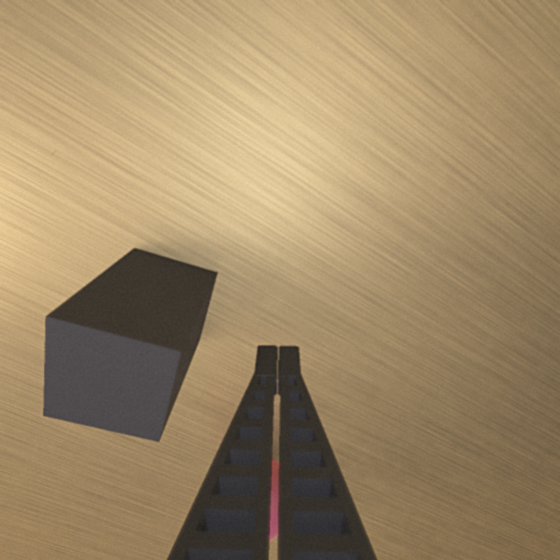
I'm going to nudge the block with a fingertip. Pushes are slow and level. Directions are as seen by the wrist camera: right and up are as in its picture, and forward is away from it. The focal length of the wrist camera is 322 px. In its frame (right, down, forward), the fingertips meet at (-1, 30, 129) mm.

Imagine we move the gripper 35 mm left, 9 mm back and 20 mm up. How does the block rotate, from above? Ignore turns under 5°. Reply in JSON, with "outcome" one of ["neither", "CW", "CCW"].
{"outcome": "CCW"}

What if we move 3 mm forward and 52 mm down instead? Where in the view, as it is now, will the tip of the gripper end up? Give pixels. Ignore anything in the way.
(278, 479)

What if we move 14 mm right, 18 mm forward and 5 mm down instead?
(309, 356)
